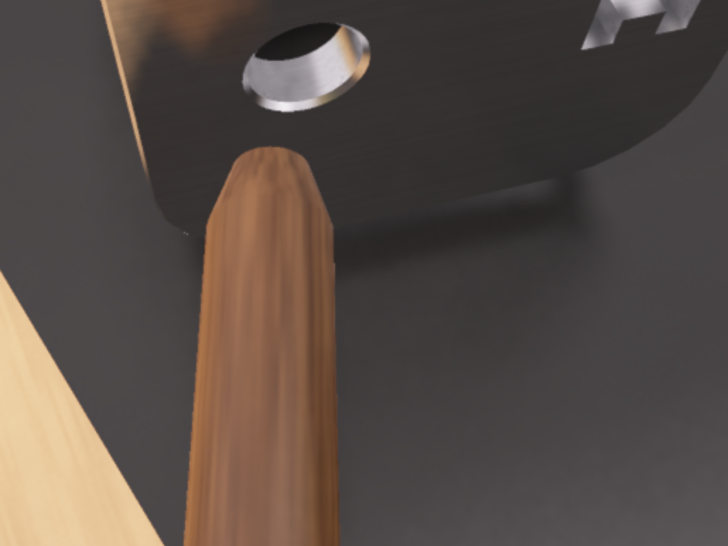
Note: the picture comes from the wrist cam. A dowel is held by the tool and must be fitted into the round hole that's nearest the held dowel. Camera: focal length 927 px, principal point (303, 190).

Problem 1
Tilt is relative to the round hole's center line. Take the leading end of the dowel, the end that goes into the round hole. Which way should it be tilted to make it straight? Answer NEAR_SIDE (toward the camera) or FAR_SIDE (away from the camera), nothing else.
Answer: NEAR_SIDE

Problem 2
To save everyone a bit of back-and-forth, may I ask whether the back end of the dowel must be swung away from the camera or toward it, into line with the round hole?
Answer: Away

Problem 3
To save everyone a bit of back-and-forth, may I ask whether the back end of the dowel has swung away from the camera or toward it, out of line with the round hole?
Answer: Toward

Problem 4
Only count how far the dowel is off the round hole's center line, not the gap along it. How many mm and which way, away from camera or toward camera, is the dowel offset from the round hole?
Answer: 2 mm away from the camera.

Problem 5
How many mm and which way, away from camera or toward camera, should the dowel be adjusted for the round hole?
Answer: 2 mm toward the camera.

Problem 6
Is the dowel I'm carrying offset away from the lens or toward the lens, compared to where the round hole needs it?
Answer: It's offset away from the lens.

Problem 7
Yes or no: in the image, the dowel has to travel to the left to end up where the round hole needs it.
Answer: No

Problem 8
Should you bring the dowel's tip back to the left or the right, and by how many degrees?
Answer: The left, 14°

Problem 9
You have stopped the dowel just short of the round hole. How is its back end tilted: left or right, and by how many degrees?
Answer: Left, 14°
